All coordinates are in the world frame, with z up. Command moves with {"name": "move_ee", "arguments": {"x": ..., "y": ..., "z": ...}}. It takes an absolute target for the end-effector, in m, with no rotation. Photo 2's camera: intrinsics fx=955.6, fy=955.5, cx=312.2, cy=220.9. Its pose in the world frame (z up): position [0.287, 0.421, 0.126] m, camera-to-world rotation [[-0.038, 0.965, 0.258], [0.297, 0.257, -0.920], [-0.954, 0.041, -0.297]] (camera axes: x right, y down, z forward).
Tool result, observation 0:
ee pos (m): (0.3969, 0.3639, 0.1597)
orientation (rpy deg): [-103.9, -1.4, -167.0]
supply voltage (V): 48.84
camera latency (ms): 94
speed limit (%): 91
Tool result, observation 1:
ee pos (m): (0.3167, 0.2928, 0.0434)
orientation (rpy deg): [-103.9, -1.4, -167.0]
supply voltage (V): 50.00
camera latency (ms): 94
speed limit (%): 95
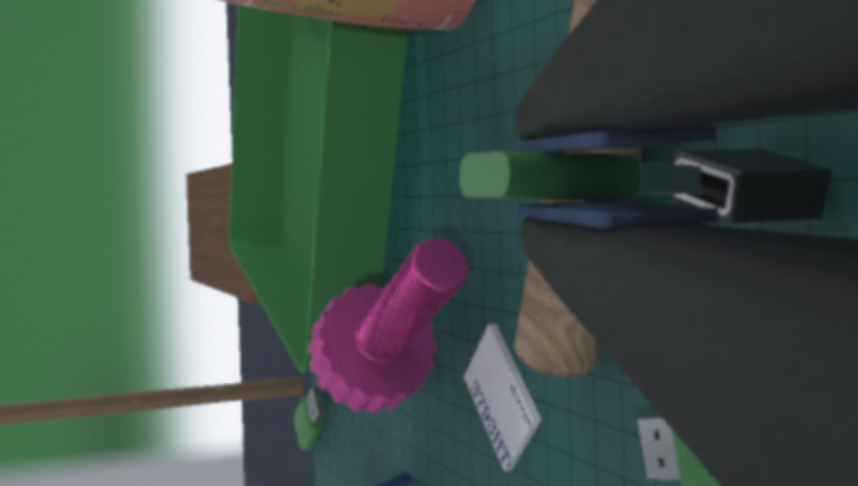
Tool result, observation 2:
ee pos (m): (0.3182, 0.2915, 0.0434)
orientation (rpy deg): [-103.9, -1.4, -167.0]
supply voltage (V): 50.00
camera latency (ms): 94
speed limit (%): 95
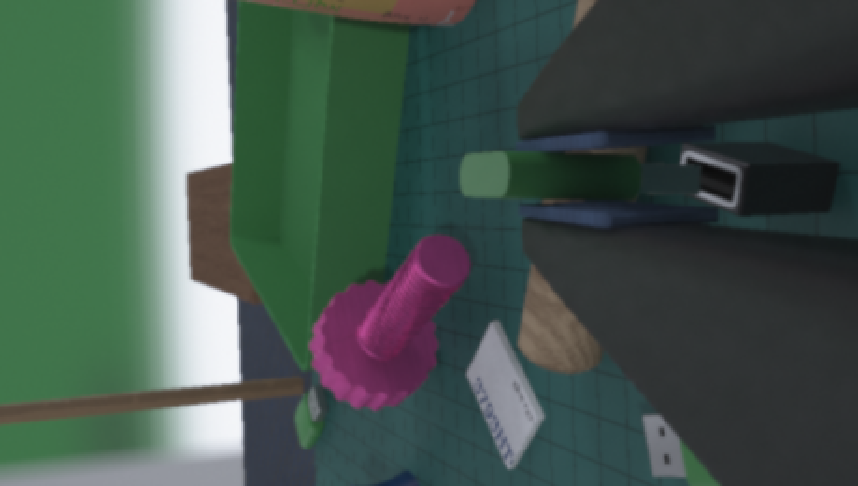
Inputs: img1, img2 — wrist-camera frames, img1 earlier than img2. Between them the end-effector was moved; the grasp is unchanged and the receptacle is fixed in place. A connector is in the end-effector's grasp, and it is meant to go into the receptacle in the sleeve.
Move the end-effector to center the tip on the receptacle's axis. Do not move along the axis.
{"name": "move_ee", "arguments": {"x": 0.3184, "y": 0.2904, "z": 0.0434}}
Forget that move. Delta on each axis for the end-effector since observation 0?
(-0.0787, -0.0724, -0.1163)
